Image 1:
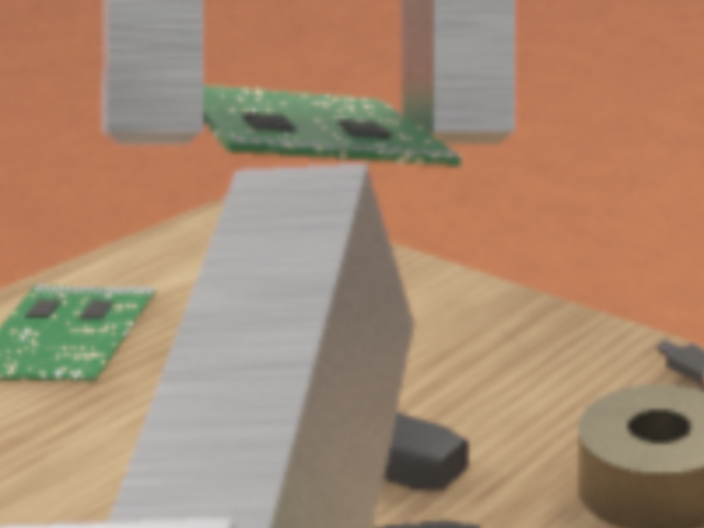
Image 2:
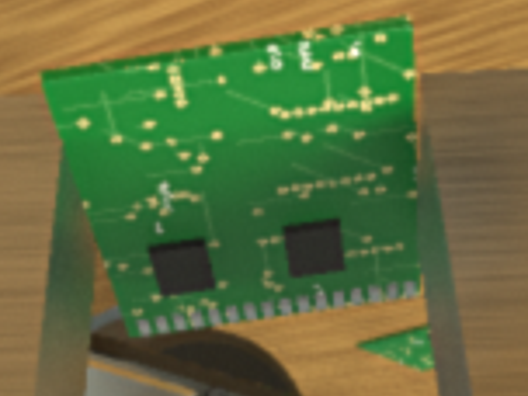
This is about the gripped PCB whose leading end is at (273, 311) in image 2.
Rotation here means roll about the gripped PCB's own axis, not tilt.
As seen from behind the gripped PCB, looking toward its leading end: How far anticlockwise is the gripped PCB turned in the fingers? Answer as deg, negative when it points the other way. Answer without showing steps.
4.7
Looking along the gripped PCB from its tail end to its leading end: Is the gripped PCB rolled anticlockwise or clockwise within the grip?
anticlockwise
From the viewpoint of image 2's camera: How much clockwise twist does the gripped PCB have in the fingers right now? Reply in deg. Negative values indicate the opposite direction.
-4.7
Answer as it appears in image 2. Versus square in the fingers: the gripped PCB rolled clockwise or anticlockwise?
anticlockwise
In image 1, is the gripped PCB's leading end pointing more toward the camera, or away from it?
toward
